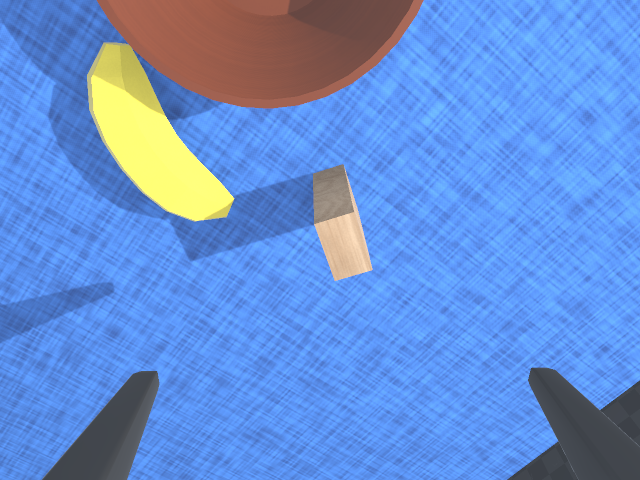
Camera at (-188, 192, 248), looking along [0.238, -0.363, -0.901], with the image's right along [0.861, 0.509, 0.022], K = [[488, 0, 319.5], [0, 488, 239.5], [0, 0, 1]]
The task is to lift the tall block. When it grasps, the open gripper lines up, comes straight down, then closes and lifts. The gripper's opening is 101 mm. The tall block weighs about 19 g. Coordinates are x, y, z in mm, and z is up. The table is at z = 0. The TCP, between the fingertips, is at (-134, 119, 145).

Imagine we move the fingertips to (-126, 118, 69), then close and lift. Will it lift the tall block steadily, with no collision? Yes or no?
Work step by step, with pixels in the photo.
Open fingertips: (224, 260) and (466, 259)
Their height above the table: 69 mm
Way in: clear.
Between the pads: nothing. They close 3 mm short of it.
Answer: No

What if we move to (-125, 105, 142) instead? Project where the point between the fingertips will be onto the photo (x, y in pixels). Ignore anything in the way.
(344, 414)

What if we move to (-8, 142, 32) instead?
(557, 290)
